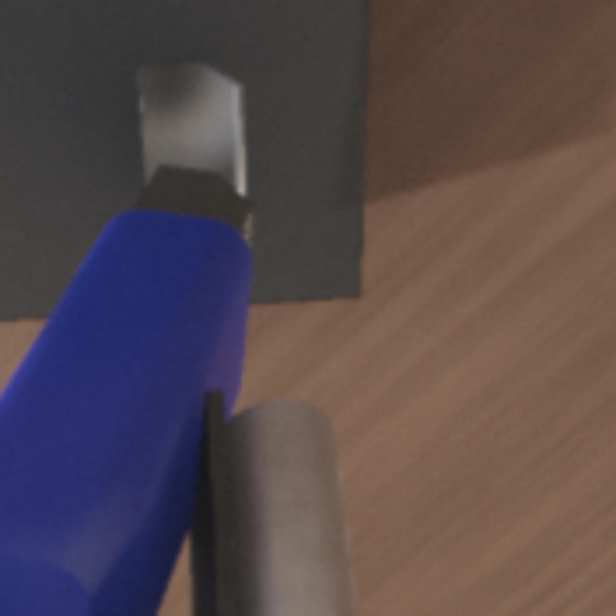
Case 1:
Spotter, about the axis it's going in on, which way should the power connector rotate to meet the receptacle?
Counterclockwise
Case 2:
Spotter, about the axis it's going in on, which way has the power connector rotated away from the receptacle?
Clockwise
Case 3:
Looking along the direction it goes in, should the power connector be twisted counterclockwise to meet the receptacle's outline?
Yes.
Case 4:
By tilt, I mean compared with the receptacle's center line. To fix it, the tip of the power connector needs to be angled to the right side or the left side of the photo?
It needs to be angled to the left side.
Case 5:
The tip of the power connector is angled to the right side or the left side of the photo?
It is angled to the right side.
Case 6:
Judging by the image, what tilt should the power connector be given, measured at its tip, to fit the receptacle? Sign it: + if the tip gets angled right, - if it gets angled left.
-15°
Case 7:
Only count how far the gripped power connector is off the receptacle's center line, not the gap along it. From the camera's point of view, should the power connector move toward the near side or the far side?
Toward the near side.
